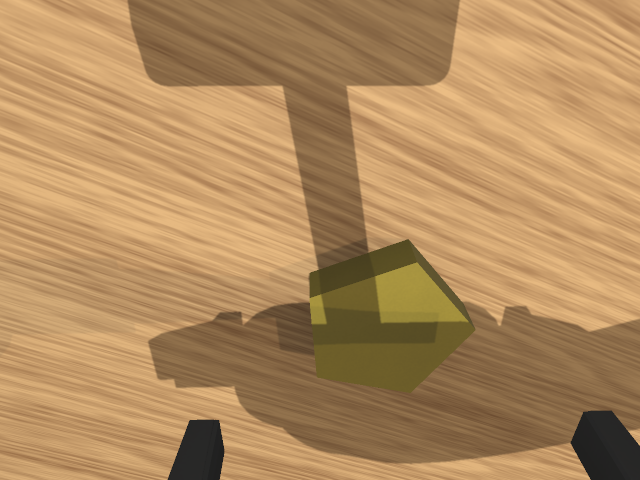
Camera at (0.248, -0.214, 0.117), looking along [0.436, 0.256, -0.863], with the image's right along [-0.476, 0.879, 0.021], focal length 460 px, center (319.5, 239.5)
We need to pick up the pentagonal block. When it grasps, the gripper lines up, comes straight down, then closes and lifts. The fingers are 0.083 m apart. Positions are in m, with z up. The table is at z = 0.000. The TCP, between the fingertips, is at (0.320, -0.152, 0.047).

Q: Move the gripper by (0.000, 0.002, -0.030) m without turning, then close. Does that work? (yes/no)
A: no

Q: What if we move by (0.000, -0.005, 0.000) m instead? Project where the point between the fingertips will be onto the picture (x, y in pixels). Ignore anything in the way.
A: (383, 425)
